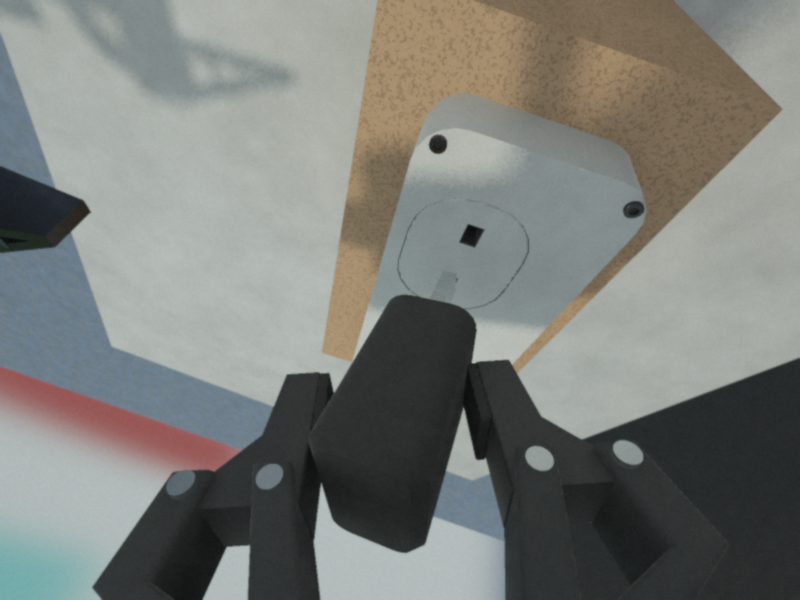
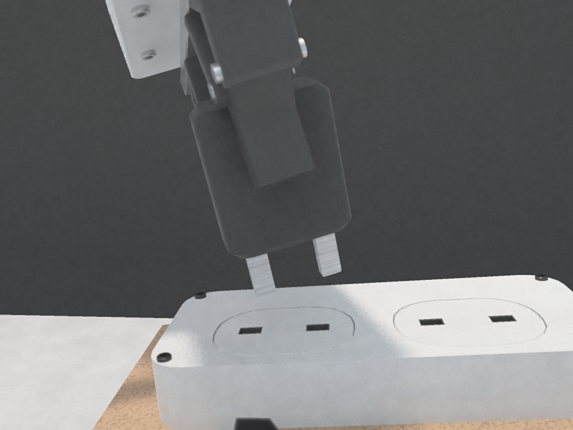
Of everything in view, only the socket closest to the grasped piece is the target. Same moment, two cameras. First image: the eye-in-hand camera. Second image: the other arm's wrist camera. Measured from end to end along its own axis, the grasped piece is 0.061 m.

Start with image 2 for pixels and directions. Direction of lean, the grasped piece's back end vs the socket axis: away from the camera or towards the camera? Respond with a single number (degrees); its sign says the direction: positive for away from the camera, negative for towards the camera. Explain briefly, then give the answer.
If it were straight, the grasped piece would be seen about 71° from end-on
It's seen about 61° from end-on
Its back end leans 71 - 61 = 10° towards the camera, so its leading end points away from the camera
=> -10
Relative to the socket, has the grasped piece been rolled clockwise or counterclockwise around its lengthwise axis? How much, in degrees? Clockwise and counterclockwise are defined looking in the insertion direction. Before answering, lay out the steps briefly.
Across its leading end, its midline runs from (255, 295) to (339, 269)
Matched to the socket, that would run from (255, 289) to (342, 275)
So it's rolled about 17° counterclockwise
=> 17° counterclockwise
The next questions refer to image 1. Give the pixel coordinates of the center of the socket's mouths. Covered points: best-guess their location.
(458, 261)
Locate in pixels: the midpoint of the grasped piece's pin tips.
(447, 309)
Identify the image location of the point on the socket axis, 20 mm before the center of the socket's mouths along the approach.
(451, 308)
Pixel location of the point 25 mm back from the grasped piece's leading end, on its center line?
(422, 369)
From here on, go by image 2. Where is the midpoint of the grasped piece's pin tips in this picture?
(298, 282)
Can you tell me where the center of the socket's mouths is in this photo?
(284, 329)
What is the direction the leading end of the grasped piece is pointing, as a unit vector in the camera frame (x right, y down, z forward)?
[0.20, 0.90, 0.38]
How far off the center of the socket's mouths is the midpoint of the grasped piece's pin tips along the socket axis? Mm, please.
15.6 mm
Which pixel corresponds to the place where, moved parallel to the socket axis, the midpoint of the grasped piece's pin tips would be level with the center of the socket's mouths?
(301, 327)
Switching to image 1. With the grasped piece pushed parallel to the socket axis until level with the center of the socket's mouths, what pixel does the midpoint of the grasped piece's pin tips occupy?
(453, 273)
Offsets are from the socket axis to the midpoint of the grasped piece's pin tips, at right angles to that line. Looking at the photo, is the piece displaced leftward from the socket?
Yes
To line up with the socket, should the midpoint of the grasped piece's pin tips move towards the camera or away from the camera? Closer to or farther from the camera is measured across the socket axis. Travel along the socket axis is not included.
Towards
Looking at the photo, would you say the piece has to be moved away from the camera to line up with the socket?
No
